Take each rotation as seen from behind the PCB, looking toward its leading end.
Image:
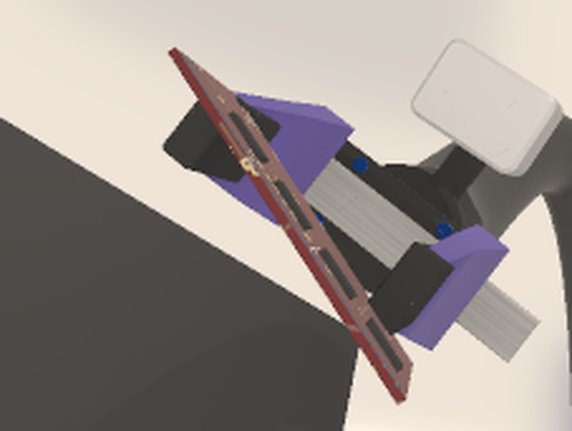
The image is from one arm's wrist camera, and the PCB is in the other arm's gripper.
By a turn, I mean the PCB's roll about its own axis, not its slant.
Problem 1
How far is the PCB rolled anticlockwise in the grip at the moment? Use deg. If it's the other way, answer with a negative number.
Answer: 18
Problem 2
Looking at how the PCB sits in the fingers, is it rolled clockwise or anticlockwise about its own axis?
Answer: Anticlockwise
